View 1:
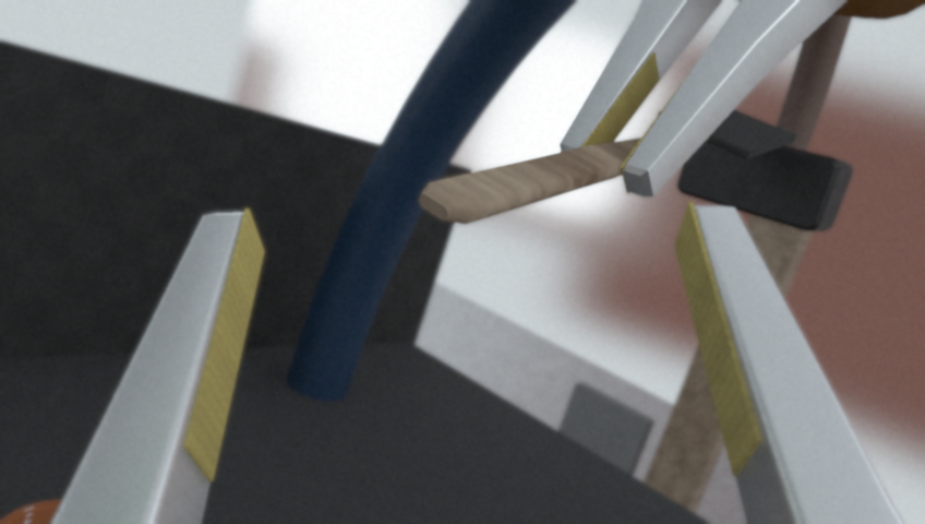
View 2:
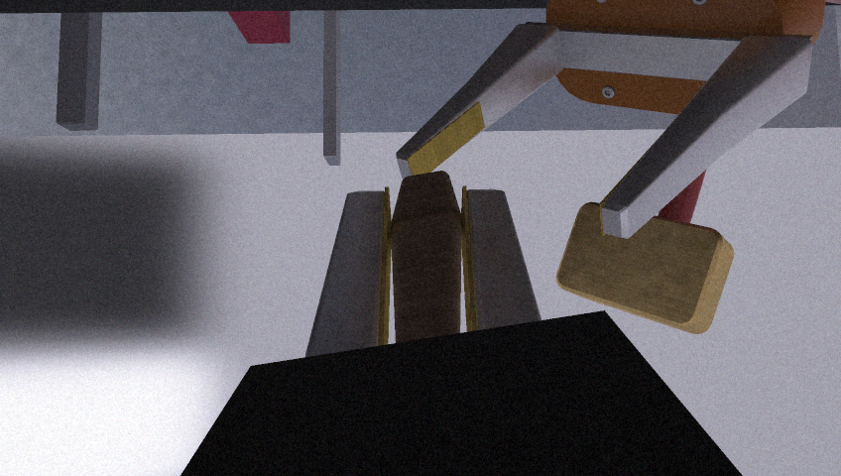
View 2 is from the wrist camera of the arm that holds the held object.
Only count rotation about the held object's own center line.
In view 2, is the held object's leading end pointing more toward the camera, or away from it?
away
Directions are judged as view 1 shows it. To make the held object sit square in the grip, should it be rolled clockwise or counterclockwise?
counterclockwise
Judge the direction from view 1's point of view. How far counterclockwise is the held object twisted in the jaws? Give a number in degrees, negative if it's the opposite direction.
-8.7
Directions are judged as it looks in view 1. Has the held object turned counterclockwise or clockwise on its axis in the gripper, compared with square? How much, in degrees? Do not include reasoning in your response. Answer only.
8.7° clockwise
